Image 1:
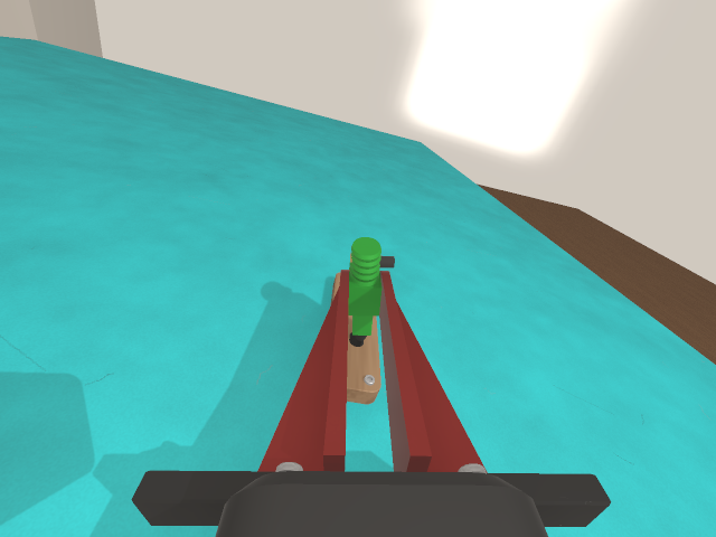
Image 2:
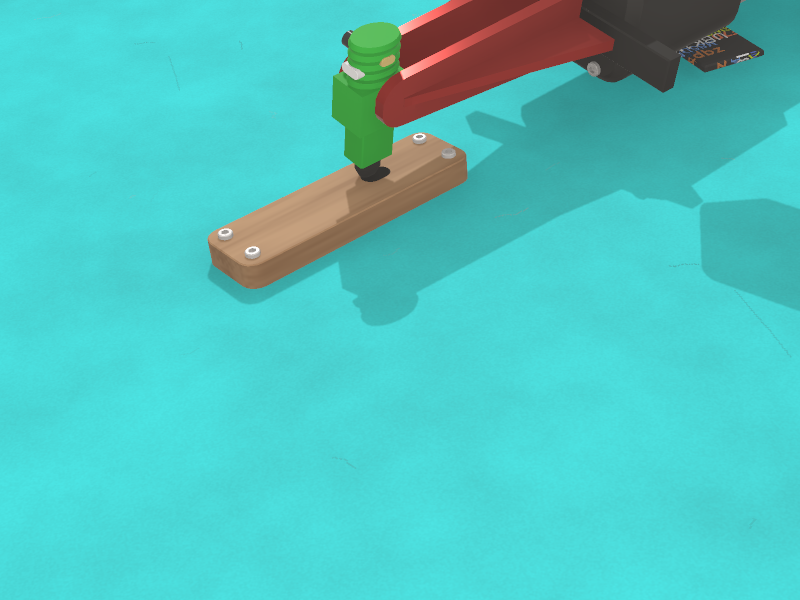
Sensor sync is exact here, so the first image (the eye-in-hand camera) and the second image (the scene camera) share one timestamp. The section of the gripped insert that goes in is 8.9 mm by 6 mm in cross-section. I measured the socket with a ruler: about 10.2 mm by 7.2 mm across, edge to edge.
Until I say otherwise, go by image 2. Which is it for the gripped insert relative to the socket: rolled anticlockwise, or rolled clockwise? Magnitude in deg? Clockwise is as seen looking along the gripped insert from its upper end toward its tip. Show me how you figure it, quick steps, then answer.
Across its tip, its midline runs from (359, 176) to (374, 168)
Matched to the socket, that would run from (359, 175) to (374, 168)
So it's rolled about 1° anticlockwise
Final answer: anticlockwise, 1°

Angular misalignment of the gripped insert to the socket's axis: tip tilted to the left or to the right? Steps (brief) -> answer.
Tip at (367, 172)
50 mm back along its center line: (374, 38)
If it were straight, that would be at (350, 26)
The difference has a component of 23.1 px to the right
At about 3.41 px/mm, that's 23.1 / 3.41 = 6.8 mm
Its upper end leans asin(6.8 / 50) = 8° that way, so its tip points to the left
Final answer: left

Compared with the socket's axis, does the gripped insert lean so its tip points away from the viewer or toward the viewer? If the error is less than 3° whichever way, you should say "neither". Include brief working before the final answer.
If it were straight, the gripped insert would be seen about 60° from end-on
It's seen about 51° from end-on
Its upper end leans 60 - 51 = 9° toward the viewer, so its tip points away from the viewer
Final answer: away

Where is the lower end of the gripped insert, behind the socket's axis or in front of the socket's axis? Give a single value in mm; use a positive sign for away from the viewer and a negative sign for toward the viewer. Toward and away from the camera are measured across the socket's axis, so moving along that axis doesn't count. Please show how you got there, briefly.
Image 2: tip at (367, 172), socket at (375, 174)
Image 1: tip at (360, 336), socket at (356, 339)
Let g be the gap along the axis, d the offset away from image 2's camera, and s the offset to the right in image 2
s ≈ -2.6 mm
In image 2 it looks 0.8 mm out along the axis: 0.86 g + 0.51 d = 0.8
In image 1 it looks 1.6 mm across the axis (right is positive): 0.92 d - 0.39 s = 1.6
Solving: g = 0.6 mm, d = 0.6 mm
Final answer: 0.6
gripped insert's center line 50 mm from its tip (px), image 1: (366, 248)
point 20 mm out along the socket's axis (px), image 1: (367, 308)
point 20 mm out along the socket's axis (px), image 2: (369, 118)
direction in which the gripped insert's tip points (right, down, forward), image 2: [-0.06, 0.71, 0.70]
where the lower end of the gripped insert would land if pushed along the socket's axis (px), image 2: (367, 174)
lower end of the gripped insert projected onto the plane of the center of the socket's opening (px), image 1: (360, 337)
